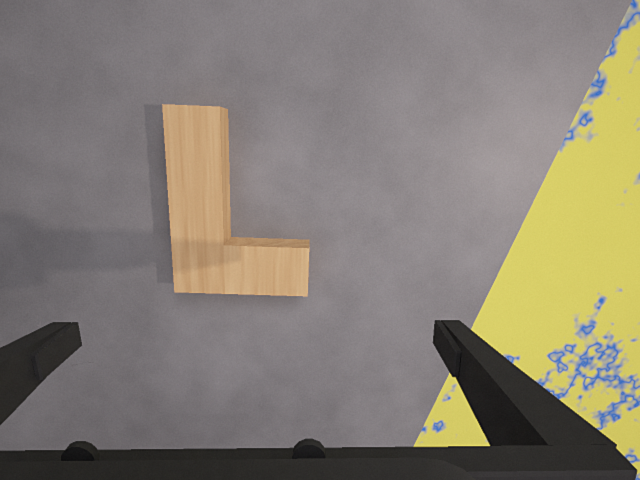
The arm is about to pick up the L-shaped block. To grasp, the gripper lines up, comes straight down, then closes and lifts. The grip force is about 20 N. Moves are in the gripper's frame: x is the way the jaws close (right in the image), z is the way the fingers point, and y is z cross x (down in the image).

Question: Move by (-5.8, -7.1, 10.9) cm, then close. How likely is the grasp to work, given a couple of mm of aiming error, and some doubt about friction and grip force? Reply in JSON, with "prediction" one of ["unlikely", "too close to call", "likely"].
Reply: {"prediction": "likely"}

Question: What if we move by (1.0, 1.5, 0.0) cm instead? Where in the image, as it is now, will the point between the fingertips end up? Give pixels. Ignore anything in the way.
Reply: (292, 375)

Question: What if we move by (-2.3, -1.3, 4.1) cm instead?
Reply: (215, 254)

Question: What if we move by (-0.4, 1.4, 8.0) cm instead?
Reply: (273, 281)

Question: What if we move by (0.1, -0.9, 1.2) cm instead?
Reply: (263, 291)

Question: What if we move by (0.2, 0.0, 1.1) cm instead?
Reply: (267, 316)

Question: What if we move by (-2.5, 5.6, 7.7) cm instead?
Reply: (237, 355)

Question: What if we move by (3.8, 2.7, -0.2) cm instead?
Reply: (376, 408)
